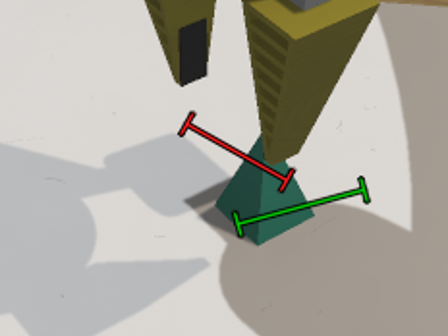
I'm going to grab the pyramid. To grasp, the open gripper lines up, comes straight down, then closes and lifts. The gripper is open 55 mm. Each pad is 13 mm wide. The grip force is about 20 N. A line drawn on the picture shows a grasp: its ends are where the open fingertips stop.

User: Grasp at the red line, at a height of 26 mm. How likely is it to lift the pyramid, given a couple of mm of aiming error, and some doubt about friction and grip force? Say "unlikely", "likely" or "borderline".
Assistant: likely
